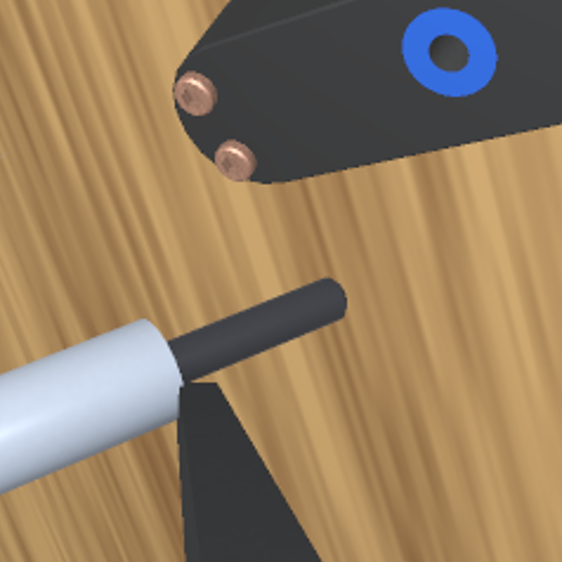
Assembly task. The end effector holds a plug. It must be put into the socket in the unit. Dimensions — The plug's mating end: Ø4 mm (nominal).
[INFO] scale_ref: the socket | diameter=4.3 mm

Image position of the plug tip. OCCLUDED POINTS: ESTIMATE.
[338, 296]

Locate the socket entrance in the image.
[448, 53]

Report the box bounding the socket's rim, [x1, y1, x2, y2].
[428, 34, 469, 72]

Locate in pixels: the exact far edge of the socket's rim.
[439, 68]

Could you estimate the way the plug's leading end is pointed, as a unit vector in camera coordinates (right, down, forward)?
[0.88, -0.39, 0.26]

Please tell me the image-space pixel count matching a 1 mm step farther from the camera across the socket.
8.4

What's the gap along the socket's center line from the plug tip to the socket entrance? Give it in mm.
34.5 mm

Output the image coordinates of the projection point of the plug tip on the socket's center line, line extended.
[310, 281]

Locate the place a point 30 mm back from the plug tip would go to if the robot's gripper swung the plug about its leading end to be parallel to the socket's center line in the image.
[184, 557]

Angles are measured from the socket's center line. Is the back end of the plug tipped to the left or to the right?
left

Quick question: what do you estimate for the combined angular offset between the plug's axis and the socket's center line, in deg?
34°
